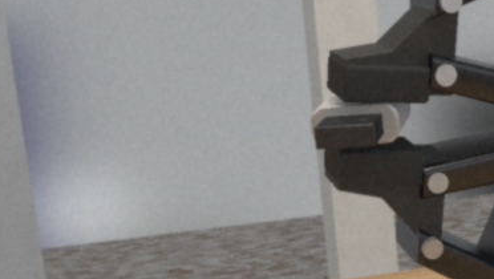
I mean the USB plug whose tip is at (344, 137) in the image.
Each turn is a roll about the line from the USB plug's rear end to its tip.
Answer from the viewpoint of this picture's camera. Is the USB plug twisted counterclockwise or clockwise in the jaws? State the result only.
Counterclockwise

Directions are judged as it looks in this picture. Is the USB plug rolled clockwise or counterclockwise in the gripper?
Counterclockwise
